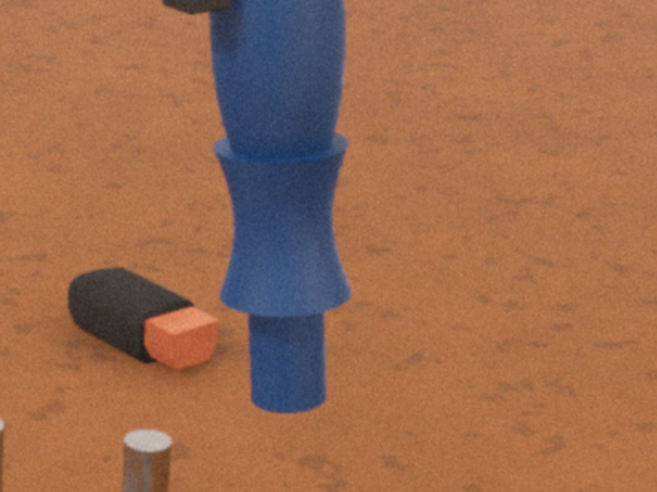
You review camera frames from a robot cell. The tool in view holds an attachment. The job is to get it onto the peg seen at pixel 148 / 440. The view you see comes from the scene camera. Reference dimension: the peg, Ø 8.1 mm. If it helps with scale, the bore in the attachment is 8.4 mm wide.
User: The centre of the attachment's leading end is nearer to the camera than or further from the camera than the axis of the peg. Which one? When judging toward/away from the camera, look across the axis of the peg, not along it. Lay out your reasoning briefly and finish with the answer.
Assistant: Leading end at (288, 399), peg at (148, 440)
Gap along the axis ≈ 1.8 mm
Pushed straight on, it lands at (288, 408)
Its miss has a component of 42.0 px further from the camera
Scale that way ≈ 2.57 px/mm
Offset = 42.0 / 2.57 = 16.3 mm
Answer: further
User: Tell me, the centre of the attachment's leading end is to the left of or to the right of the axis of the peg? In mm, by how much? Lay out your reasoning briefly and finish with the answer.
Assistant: Leading end at (288, 399), peg at (148, 440)
Gap along the axis ≈ 1.8 mm
Pushed straight on, it lands at (288, 408)
Its miss has a component of 137.4 px to the right
Scale that way ≈ 5.76 px/mm
Offset = 137.4 / 5.76 = 23.9 mm
Answer: right, 23.9 mm
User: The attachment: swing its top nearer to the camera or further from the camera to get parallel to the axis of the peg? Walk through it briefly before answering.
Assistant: Leading end at (288, 399)
50 mm back along its center line: (280, 126)
If it were straight, that would be at (310, 131)
The difference has a component of 4.7 px further from the camera
At about 1.84 px/mm, that's 4.7 / 1.84 = 2.6 mm
Its top leans asin(2.6 / 50) = 3° that way, so its leading end points nearer to the camera
Answer: nearer
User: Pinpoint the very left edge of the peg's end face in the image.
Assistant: (124, 438)
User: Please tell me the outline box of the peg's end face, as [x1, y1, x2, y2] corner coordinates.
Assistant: [124, 429, 171, 451]
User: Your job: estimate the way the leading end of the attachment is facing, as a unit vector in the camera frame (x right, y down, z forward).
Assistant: [0.05, 0.95, 0.31]
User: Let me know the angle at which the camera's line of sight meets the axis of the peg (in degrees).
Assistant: 63°
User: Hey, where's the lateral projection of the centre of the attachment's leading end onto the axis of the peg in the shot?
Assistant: (148, 431)
